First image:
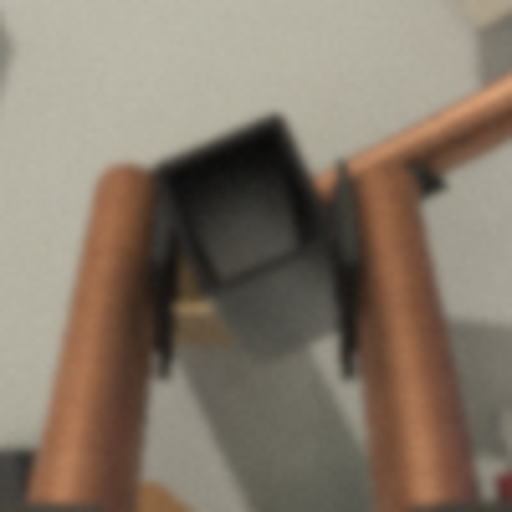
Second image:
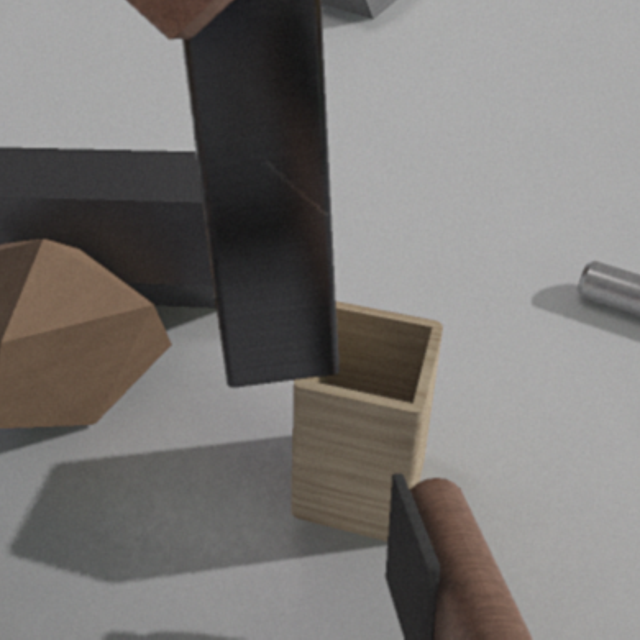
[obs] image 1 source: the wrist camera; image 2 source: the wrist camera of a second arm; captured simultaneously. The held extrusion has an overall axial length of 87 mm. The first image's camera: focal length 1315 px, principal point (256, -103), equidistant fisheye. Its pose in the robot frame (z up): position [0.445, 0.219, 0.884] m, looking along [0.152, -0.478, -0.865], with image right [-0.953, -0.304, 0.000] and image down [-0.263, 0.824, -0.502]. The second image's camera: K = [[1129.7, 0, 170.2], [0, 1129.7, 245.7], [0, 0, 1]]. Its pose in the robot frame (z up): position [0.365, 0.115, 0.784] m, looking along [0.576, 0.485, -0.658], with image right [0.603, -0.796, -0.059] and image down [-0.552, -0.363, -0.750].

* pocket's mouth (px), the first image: (210, 260)
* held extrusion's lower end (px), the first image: (279, 309)
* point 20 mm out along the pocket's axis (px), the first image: (206, 229)
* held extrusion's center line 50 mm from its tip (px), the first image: (262, 261)
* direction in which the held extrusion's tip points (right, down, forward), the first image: [0.06, 0.42, 0.90]
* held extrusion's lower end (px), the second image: (276, 344)
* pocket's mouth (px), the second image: (369, 352)
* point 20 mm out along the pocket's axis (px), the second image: (378, 251)
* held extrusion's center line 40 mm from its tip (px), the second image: (252, 86)
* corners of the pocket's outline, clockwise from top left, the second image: (329, 306), (432, 326), (413, 403), (304, 380)
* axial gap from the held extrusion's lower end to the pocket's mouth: 10 mm
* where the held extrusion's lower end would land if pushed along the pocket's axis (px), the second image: (276, 394)
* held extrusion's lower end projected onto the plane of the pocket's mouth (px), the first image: (278, 322)

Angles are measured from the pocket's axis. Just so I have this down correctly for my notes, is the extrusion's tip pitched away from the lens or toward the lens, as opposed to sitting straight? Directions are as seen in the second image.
Toward

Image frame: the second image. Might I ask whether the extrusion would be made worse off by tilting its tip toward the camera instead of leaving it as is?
Yes

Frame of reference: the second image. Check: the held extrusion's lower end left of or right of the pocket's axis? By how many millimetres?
left, 13 mm

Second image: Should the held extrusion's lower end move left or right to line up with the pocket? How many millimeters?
right, 13 mm

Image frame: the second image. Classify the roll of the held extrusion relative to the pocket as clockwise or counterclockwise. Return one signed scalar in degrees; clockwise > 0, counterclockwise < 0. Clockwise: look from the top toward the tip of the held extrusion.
-23

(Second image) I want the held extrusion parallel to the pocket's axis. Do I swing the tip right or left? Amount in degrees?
left, 4°

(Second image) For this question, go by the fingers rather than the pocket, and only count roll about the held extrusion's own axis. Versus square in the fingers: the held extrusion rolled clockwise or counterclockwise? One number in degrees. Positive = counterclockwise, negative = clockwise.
24

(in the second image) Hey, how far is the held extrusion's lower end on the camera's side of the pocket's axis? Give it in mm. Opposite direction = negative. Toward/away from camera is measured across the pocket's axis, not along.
9

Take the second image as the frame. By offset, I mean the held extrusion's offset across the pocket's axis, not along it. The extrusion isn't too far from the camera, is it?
No, it isn't.

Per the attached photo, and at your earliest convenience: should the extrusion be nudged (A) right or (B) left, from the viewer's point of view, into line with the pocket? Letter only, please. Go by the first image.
B

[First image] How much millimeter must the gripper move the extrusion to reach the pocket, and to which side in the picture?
12 mm to the left
